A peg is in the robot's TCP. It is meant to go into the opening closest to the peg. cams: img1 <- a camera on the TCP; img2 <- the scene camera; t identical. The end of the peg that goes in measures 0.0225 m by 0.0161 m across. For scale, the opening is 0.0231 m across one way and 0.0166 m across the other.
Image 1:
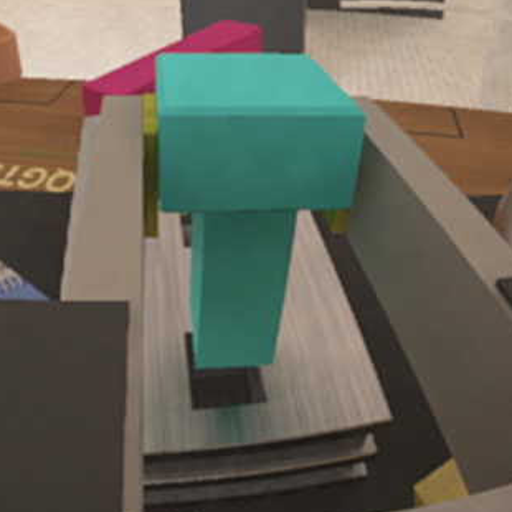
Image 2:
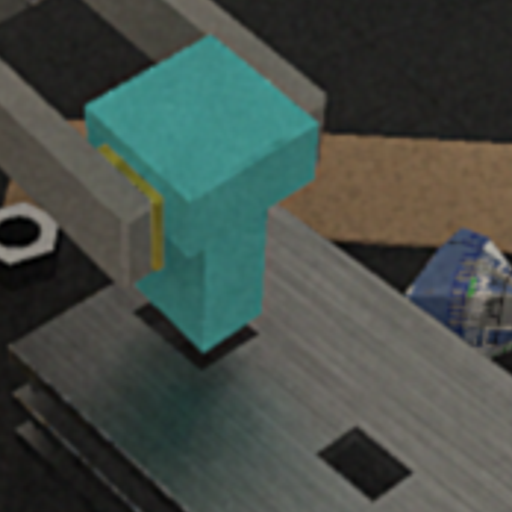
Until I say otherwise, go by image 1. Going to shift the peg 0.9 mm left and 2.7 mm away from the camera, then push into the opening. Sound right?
No. That move goes the wrong way. Tilt the peg's upper end 3 degrees left and 6 degrees towards the camera, pivoting on its tip. Shift the peg 0.9 mm left and 2.7 mm towards the camera. Then slide it straight in.
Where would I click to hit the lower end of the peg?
(228, 330)
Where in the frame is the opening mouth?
(223, 366)
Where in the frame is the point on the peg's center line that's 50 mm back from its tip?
(246, 118)
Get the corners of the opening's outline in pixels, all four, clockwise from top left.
(183, 332), (251, 325), (267, 402), (191, 410)
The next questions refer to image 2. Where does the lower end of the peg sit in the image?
(198, 299)
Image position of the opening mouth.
(195, 323)
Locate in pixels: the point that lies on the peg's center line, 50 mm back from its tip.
(200, 139)
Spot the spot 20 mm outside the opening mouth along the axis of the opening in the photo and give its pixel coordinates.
(195, 255)
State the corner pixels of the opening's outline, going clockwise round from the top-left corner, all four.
(131, 312), (189, 277), (259, 334), (201, 371)
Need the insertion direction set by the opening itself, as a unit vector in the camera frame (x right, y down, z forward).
[0.03, 0.78, 0.62]
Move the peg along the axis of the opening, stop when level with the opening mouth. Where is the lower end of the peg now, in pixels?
(198, 332)
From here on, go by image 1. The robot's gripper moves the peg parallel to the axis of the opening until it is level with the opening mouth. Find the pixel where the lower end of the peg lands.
(227, 357)
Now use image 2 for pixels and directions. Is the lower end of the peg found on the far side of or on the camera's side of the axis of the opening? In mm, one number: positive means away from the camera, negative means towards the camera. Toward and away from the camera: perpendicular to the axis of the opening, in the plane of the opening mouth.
-2.8
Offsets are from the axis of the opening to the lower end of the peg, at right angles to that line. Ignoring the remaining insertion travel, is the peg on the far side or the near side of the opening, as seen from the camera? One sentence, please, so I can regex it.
It is on the near side.
